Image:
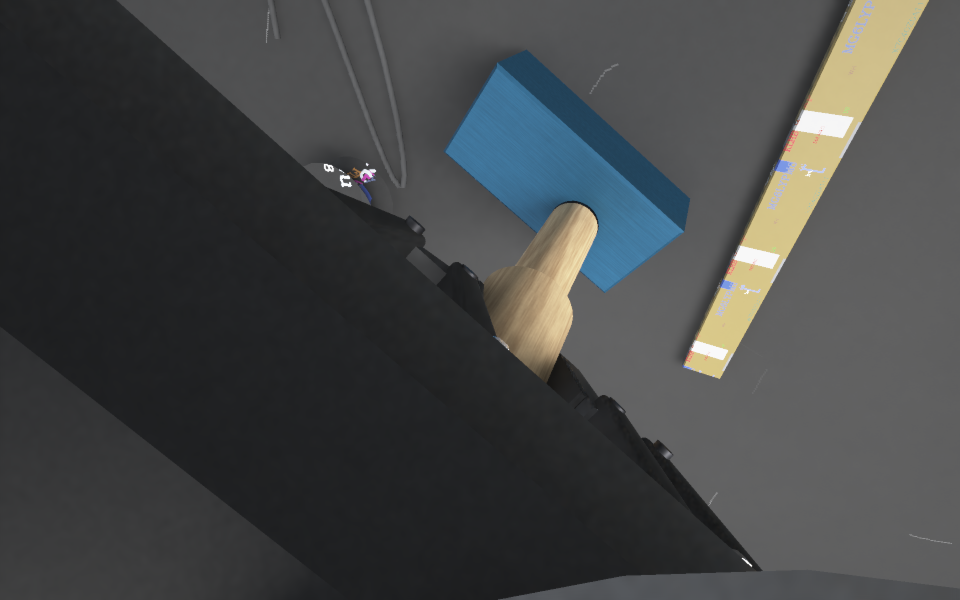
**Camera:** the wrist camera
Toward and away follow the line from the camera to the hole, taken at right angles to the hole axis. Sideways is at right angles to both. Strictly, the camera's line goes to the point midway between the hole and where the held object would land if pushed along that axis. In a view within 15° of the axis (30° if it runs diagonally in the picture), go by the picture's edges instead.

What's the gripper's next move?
It's lined up and straight, so slide it straight in.
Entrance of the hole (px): [573, 224]
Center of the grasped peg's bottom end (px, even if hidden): [573, 224]
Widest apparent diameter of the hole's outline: 50 px
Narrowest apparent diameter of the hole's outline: 44 px
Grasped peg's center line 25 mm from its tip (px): [556, 253]
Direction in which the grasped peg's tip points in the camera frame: [0.40, -0.55, 0.73]
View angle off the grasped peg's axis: 29°
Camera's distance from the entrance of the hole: 19.3 cm
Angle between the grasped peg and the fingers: 36°
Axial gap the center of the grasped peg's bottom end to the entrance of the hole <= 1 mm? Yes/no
Yes
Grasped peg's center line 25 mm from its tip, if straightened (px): [556, 253]
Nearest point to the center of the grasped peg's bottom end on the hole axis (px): [573, 224]
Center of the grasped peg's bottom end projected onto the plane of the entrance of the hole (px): [573, 224]
